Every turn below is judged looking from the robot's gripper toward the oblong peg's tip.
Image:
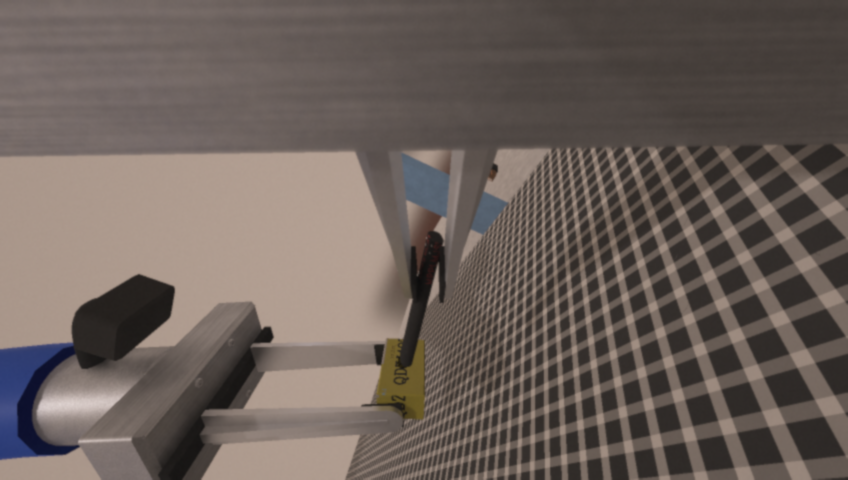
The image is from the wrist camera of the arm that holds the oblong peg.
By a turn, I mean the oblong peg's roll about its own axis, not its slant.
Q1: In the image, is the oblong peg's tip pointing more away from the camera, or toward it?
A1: away
